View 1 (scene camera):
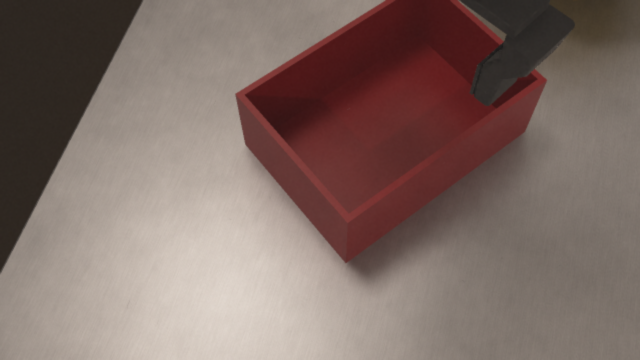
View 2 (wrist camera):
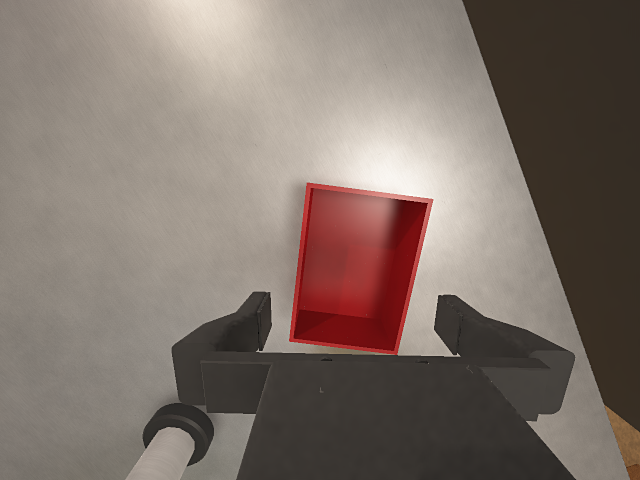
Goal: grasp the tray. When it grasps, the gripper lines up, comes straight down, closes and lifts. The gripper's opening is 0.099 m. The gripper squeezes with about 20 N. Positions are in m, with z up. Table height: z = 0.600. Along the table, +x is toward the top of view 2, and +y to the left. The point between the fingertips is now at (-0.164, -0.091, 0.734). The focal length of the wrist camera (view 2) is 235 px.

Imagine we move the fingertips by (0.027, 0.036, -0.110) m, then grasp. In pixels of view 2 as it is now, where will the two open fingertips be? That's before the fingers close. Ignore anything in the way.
(258, 231) and (354, 232)

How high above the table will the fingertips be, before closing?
0.024 m

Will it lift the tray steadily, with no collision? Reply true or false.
true

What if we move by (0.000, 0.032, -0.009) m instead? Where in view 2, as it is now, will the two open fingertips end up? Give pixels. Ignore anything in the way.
(225, 301) and (378, 304)

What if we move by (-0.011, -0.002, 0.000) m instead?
(275, 325) and (436, 328)

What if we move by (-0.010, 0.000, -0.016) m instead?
(277, 309) and (423, 312)

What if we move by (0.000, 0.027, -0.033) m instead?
(245, 286) and (378, 288)
